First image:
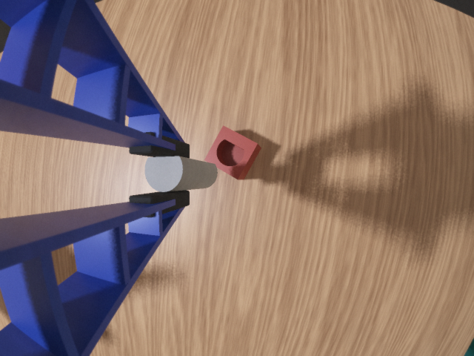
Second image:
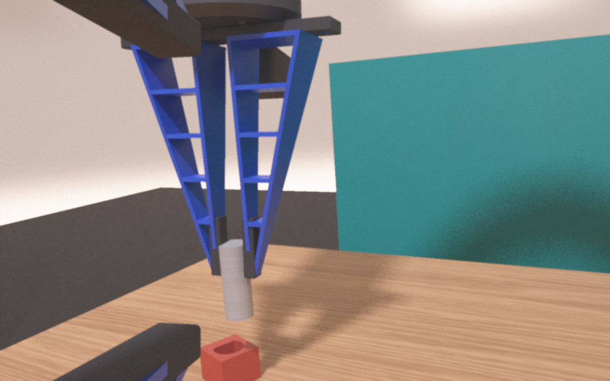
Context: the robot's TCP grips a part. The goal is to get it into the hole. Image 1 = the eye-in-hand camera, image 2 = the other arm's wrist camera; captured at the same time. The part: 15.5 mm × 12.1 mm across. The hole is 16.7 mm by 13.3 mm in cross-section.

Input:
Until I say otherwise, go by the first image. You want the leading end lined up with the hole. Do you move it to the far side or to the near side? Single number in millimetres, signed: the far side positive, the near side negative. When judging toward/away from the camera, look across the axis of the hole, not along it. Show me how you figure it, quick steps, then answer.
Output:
The first image: leading end at (202,172), hole at (230,151)
The second image: leading end at (238,315), hole at (228,347)
Let g be the gap along the axis, d the offset away from the first image's camera, and s the offset downward in the first image
s ≈ 14.4 mm
In the first image it looks 8.0 mm out along the axis: 0.27 g + 0.94 d - 0.18 s = 8.0
In the second image it looks 15.2 mm out along the axis: 0.91 g - 0.3 d - 0.3 s = 15.2
Solving: g = 23.0 mm, d = 4.7 mm
=> -4.7

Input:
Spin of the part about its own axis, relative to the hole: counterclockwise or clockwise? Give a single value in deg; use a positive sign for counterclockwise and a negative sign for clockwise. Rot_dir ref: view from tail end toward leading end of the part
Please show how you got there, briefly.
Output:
Across its leading end, its midline runs from (202,185) to (202,160)
Matched to the hole, that would run from (197,183) to (208,162)
So it's rolled about 29° counterclockwise
=> 29
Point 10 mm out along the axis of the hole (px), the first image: (225,149)
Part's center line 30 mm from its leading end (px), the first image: (174,170)
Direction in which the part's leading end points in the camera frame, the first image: [0.23, 0.02, 0.97]
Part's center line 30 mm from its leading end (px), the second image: (233,259)
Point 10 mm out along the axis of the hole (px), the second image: (226,330)
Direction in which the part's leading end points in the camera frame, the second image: [0.07, 0.98, 0.16]
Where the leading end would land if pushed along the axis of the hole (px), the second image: (242,356)
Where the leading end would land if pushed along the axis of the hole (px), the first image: (216,174)
